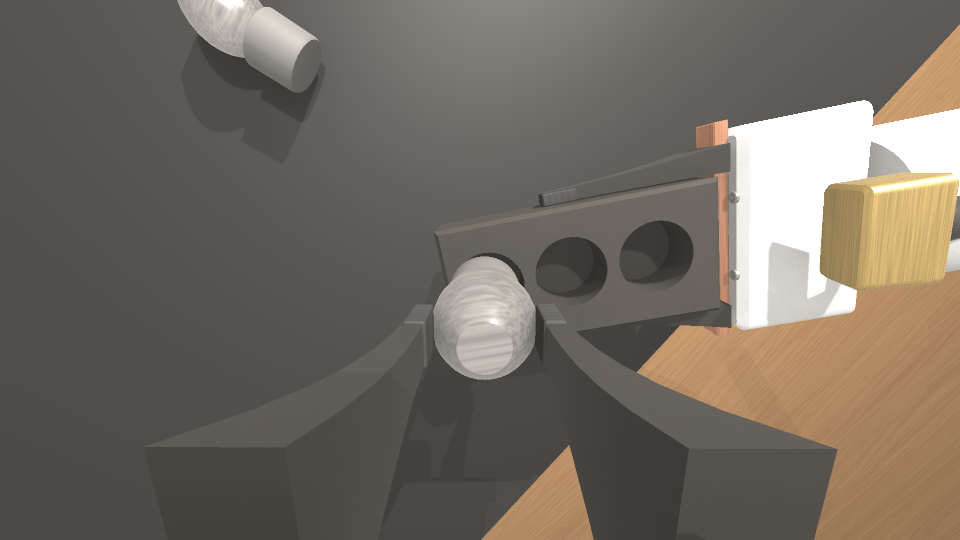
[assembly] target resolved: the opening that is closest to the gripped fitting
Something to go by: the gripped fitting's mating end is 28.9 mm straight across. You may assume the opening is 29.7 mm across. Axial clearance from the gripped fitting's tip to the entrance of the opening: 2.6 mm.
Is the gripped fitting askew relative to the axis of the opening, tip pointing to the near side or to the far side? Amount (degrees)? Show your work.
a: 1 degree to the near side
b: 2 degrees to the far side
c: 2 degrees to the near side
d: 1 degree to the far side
Tip at (484, 290)
50 mm back along its center line: (484, 335)
If it were straight, that would be at (481, 341)
The difference has a component of 6.8 px to the near side
At about 3.3 px/mm, that's 6.8 / 3.3 = 2.1 mm
Its tail end leans asin(2.1 / 50) = 2° that way, so its tip points to the far side
=> b
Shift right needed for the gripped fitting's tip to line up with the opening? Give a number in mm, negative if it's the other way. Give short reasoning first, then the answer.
Tip at (484, 290), opening at (489, 287)
Gap along the axis ≈ 2.6 mm
Pushed straight in, it lands at (484, 288)
Its miss has a component of 5.1 px left
Scale that way ≈ 2.36 px/mm
Offset = 5.1 / 2.36 = 2.2 mm
=> 2.2
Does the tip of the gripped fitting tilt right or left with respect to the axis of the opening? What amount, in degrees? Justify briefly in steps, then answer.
Tip at (484, 290)
50 mm back along its center line: (484, 335)
If it were straight, that would be at (481, 341)
The difference has a component of 2.6 px right
At about 3.58 px/mm, that's 2.6 / 3.58 = 0.7 mm
Its tail end leans asin(0.7 / 50) = 1° that way, so its tip points left
=> left, 1 degree
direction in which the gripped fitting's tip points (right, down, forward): [0.01, -0.23, 0.97]
